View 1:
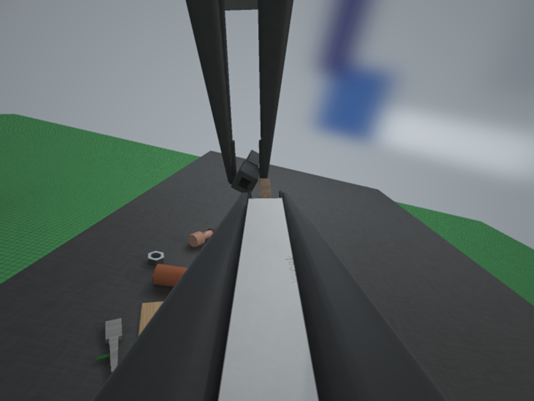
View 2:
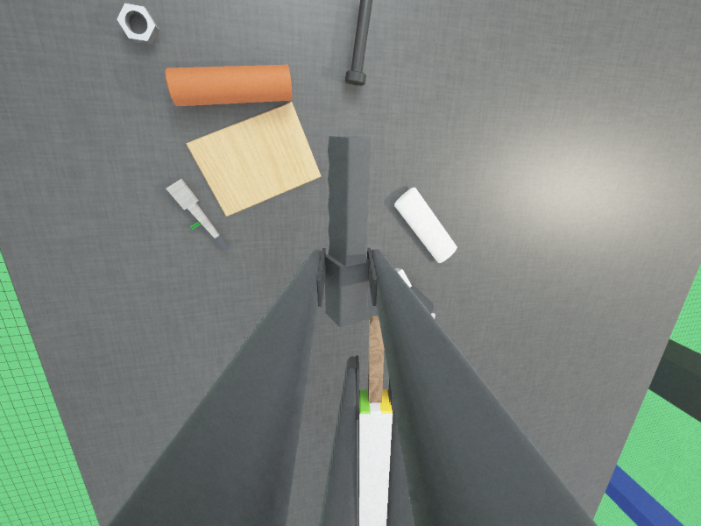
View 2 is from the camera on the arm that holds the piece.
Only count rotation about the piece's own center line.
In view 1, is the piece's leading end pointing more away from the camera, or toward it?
Toward
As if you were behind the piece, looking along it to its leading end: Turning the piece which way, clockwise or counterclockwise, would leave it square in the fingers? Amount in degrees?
Clockwise, 30°
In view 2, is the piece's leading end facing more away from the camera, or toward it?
Away
